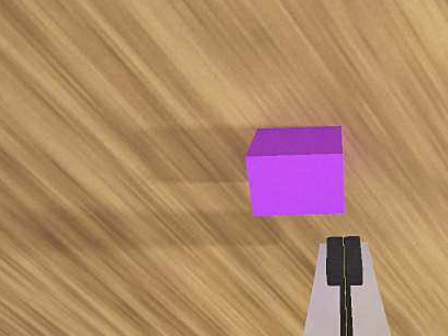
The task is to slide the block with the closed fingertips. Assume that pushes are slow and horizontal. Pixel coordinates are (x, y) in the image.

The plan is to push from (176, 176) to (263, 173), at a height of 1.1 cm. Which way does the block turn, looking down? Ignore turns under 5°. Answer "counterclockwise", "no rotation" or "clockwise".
no rotation
